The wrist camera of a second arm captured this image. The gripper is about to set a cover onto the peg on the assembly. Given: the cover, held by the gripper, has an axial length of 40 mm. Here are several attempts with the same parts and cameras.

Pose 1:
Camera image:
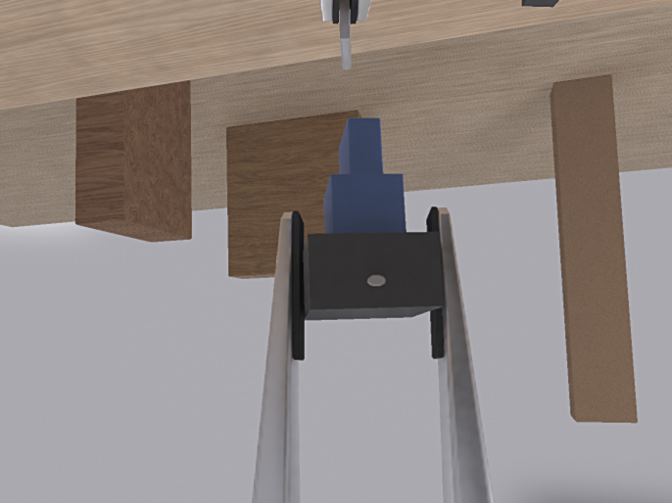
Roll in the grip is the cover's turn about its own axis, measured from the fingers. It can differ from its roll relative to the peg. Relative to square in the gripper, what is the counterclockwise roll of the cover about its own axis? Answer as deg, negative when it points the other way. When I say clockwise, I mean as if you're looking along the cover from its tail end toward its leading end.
-9

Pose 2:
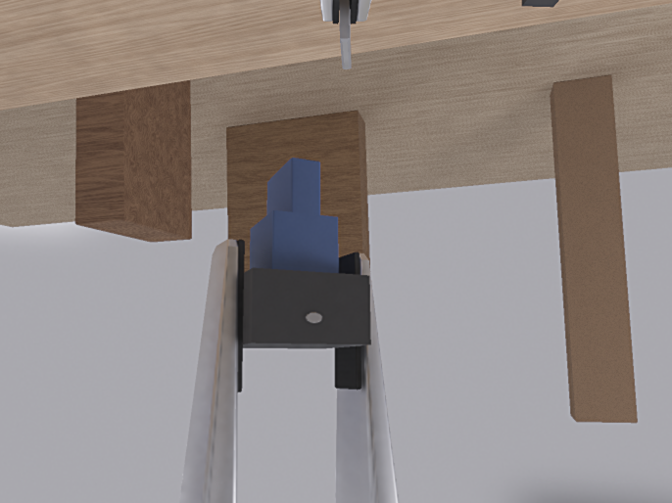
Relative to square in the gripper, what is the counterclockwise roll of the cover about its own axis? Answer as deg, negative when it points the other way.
6

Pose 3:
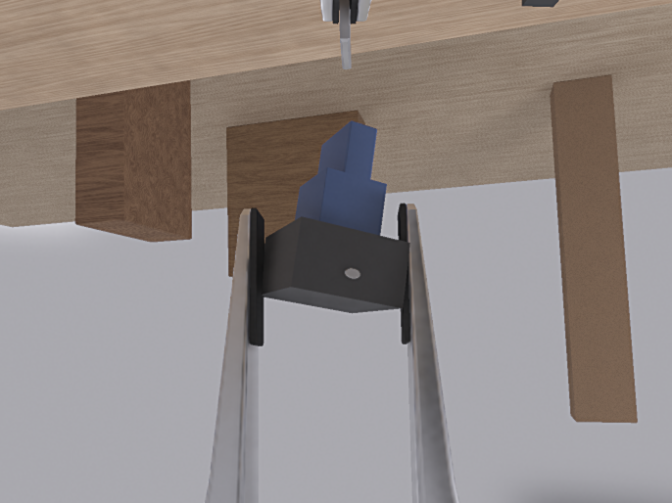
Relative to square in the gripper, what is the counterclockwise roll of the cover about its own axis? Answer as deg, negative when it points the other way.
-27
